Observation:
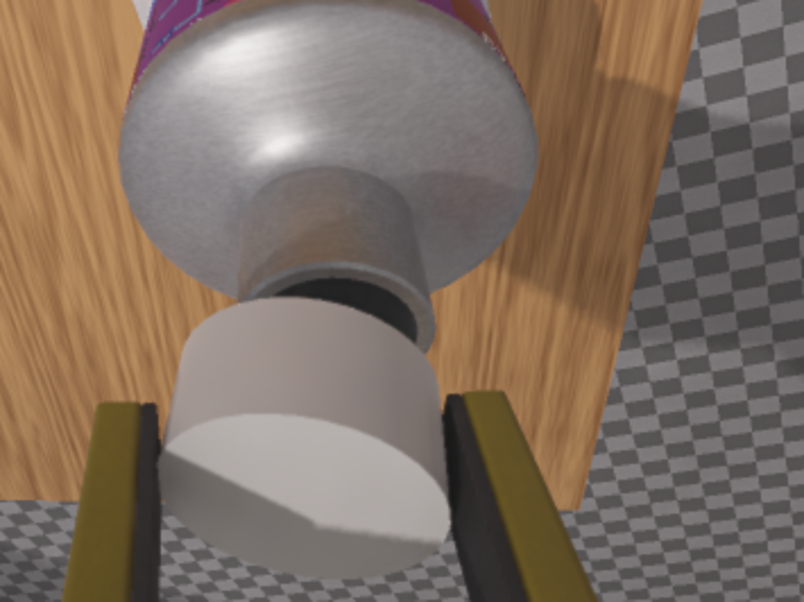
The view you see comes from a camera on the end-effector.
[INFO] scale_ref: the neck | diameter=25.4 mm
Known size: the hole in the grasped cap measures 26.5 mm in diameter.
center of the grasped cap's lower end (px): (306, 382)
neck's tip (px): (334, 333)
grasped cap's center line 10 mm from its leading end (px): (300, 471)
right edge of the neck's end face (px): (432, 332)
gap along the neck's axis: 10.6 mm
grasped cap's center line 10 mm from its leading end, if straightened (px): (310, 472)
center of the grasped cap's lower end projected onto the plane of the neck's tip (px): (303, 304)

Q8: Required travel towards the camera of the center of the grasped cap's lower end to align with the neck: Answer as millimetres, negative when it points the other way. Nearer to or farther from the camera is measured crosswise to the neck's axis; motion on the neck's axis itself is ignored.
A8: -5.5
